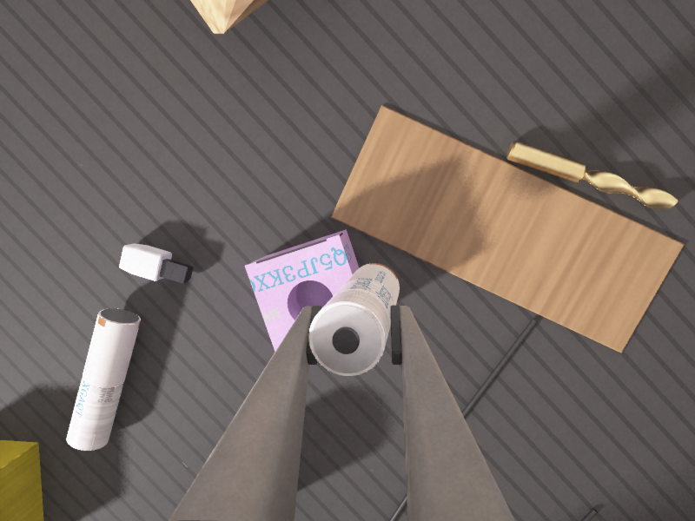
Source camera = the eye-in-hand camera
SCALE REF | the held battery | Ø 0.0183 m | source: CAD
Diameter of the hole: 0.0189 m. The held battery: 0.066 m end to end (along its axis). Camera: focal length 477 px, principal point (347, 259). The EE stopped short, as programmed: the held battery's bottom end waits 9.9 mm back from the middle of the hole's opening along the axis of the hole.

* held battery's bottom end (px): (374, 287)
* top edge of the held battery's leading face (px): (374, 263)

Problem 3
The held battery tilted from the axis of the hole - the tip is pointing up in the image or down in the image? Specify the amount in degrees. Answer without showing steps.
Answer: 0°
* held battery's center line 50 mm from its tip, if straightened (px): (369, 322)

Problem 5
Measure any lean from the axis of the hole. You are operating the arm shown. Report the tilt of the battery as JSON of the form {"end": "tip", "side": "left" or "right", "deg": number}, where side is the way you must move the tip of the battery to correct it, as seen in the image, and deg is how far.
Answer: {"end": "tip", "side": "left", "deg": 4}

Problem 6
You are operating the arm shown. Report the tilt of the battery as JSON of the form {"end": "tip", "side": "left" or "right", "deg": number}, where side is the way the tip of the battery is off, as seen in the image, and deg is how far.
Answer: {"end": "tip", "side": "right", "deg": 4}
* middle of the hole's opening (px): (310, 303)
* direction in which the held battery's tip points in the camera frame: [0.16, -0.13, 0.98]
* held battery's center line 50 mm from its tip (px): (355, 323)
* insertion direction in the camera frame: [0.08, -0.13, 0.99]
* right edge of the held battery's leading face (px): (399, 288)

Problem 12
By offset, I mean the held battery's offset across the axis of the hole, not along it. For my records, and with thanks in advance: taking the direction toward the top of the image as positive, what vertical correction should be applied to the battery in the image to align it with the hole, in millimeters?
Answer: -8.8 mm

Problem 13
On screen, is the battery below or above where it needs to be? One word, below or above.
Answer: above
